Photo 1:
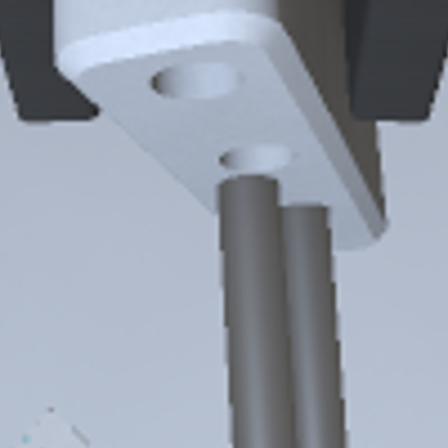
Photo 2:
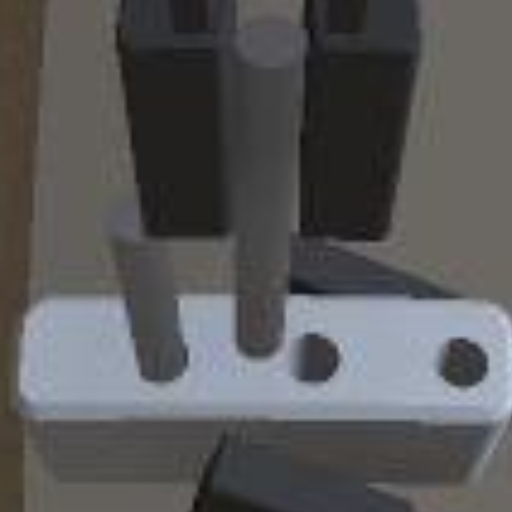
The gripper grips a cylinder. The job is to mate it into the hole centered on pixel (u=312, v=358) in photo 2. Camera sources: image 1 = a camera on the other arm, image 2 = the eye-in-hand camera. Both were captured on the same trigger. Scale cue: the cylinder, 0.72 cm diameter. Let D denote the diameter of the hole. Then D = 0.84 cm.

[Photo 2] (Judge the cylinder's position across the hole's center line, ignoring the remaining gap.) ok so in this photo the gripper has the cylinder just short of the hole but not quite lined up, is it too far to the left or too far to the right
too far to the left

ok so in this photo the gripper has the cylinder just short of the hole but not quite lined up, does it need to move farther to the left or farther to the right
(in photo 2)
farther to the right

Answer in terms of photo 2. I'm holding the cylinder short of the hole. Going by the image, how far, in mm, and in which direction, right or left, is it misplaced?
8.0 mm, left

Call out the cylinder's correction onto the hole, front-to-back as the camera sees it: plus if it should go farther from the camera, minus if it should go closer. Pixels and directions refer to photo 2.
-2.8 mm

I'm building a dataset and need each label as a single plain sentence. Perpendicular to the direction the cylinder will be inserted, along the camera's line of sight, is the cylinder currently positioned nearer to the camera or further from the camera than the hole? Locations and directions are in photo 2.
It is positioned further from the camera.
